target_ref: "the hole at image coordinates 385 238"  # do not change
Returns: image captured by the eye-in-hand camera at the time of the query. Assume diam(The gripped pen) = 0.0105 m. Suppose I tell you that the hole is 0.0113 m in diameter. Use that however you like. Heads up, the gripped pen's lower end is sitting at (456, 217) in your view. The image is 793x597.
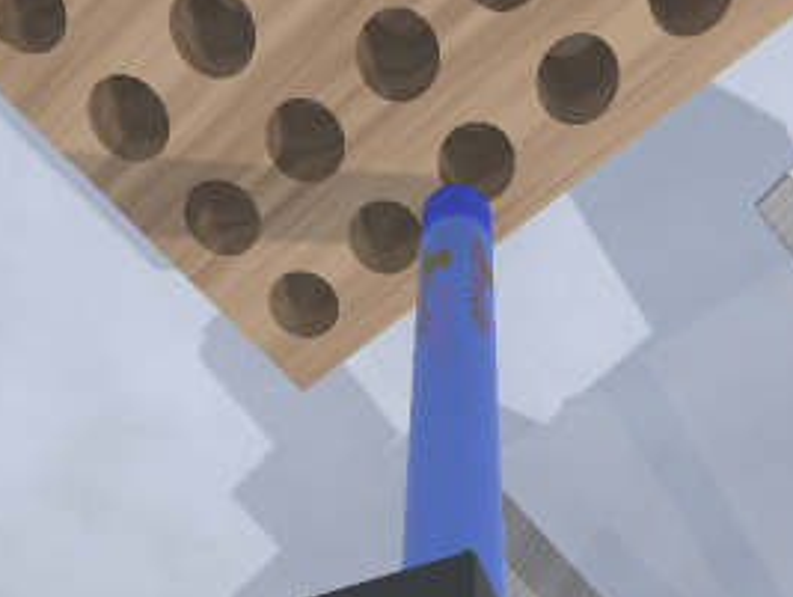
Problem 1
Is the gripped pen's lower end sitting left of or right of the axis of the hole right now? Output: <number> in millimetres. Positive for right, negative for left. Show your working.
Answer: Leading end at (456, 217), hole at (385, 238)
Gap along the axis ≈ 1.0 mm
Pushed straight in, it lands at (456, 214)
Its miss has a component of 69.1 px right
Scale that way ≈ 6.62 px/mm
Offset = 69.1 / 6.62 = 10.4 mm
Answer: 10.4
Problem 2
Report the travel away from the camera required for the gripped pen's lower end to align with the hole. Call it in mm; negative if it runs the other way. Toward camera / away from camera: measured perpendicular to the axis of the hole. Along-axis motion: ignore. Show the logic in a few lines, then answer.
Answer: Leading end at (456, 217), hole at (385, 238)
Gap along the axis ≈ 1.0 mm
Pushed straight in, it lands at (456, 214)
Its miss has a component of 30.0 px towards the camera
Scale that way ≈ 6.67 px/mm
Offset = 30.0 / 6.67 = 4.5 mm
Answer: 4.5
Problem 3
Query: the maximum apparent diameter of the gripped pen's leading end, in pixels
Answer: 58 px
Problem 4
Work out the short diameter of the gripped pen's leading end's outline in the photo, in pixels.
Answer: 56 px
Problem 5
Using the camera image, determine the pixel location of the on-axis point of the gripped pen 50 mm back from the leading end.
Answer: (454, 408)
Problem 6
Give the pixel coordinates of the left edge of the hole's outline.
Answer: (348, 235)
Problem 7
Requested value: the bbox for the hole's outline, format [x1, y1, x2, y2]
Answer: [348, 200, 422, 274]
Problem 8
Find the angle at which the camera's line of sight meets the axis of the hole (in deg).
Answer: 25°
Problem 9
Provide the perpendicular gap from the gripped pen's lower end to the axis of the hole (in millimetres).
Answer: 11.4 mm
